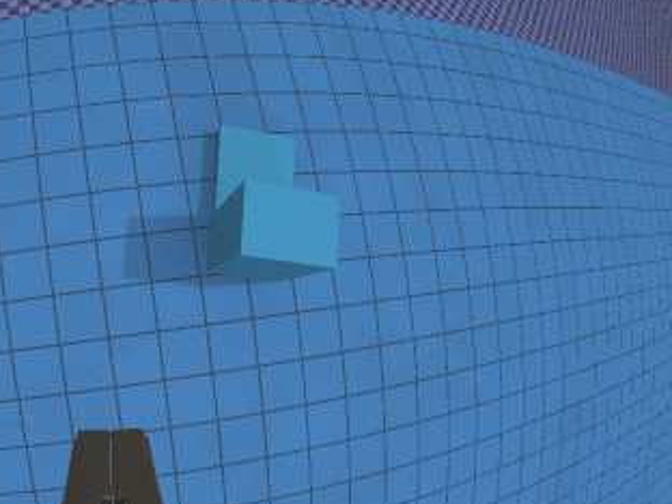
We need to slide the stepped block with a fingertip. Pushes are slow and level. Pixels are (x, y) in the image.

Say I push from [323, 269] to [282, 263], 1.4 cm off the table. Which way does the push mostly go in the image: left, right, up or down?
left

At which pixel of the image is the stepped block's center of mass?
[263, 223]

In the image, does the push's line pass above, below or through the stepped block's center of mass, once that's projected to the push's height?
Below it

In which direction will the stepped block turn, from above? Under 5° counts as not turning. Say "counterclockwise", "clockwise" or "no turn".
clockwise
